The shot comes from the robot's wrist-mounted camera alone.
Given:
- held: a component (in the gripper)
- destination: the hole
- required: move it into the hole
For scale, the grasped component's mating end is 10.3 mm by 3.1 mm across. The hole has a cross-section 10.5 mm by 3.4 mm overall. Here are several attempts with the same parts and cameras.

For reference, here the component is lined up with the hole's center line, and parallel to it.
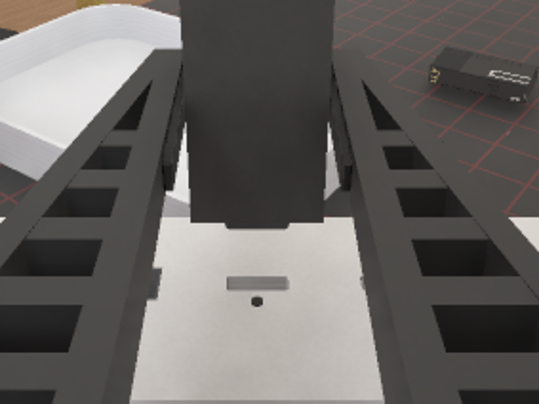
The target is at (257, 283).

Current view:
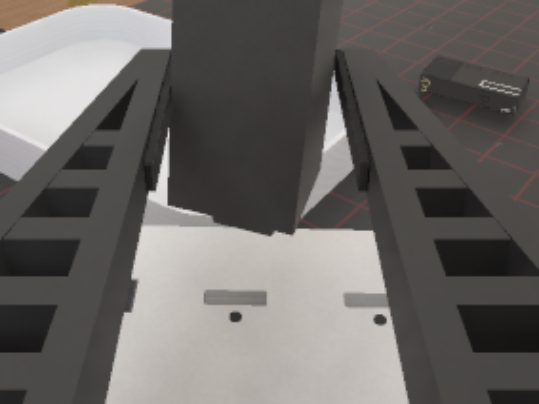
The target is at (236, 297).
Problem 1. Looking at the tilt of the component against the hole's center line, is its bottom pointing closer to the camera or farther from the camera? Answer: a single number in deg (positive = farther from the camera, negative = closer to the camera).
-1
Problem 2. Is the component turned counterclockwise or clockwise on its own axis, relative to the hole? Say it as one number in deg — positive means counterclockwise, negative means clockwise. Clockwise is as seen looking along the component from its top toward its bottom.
-16
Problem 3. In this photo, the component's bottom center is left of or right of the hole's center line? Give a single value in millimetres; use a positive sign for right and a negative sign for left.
1.1

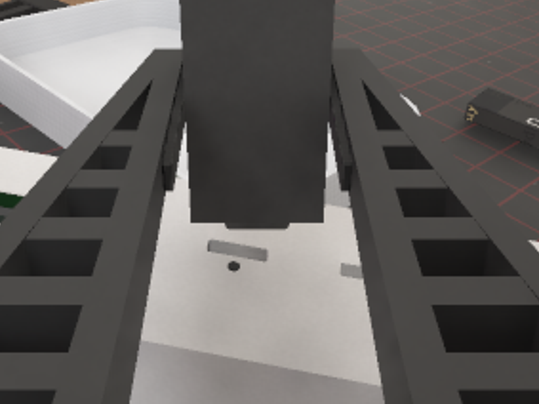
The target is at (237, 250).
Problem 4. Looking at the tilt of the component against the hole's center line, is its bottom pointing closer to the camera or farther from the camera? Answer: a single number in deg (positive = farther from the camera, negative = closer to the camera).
2
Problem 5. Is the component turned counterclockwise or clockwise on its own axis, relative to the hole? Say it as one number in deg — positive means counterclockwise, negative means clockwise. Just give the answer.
8
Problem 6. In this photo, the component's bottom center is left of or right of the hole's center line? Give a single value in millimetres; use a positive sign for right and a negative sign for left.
2.5

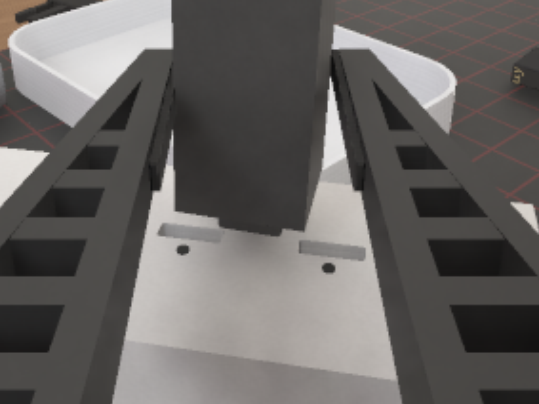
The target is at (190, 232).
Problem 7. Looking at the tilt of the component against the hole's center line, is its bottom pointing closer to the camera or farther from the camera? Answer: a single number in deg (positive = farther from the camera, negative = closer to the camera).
-3
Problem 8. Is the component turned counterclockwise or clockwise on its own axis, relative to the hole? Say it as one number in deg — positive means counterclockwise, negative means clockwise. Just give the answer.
-2
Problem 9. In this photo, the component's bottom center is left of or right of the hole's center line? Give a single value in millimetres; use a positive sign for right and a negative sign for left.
9.7

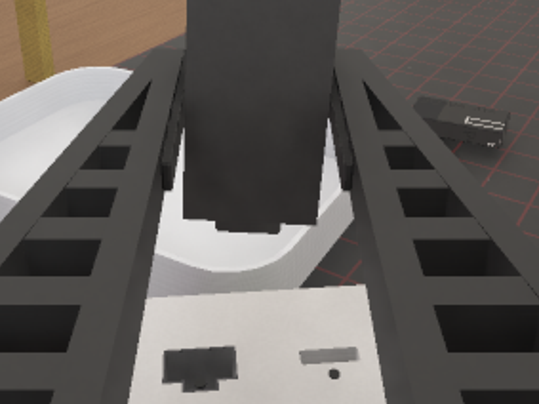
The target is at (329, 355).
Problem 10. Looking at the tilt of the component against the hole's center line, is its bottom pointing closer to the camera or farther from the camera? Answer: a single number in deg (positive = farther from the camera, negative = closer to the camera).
0
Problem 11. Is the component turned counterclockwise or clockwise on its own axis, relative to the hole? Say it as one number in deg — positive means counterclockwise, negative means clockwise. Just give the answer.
-5
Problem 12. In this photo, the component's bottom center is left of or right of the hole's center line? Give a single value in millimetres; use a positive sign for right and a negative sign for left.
-14.0

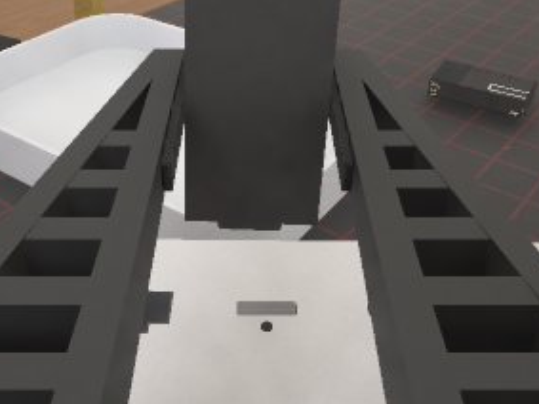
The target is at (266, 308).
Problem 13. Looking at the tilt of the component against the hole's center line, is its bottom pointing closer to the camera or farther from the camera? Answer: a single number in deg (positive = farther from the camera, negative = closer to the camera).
-1
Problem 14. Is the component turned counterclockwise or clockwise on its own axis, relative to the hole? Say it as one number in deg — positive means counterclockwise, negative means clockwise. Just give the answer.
0
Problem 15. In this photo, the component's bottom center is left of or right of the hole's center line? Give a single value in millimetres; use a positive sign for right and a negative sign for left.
-3.1

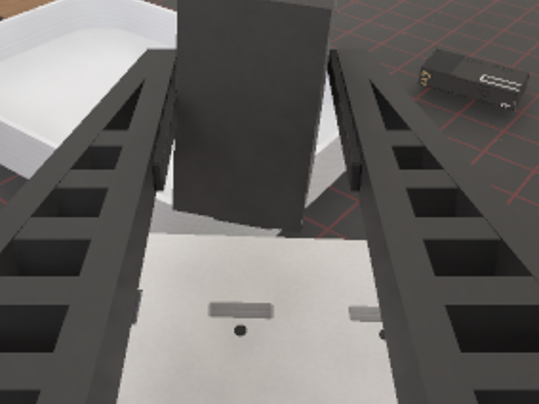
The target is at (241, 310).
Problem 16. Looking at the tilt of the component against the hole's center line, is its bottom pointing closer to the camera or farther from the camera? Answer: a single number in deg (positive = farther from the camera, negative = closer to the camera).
2
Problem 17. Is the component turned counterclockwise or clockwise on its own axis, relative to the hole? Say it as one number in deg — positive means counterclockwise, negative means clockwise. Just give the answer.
-10

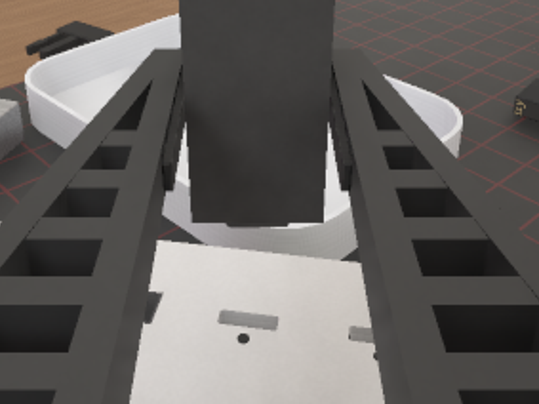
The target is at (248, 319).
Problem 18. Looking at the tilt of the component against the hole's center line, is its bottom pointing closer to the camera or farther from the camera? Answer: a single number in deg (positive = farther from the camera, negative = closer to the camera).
2
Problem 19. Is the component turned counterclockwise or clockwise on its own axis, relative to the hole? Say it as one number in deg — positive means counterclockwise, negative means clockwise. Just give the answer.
10
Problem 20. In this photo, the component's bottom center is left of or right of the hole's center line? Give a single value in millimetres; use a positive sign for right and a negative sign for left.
1.6
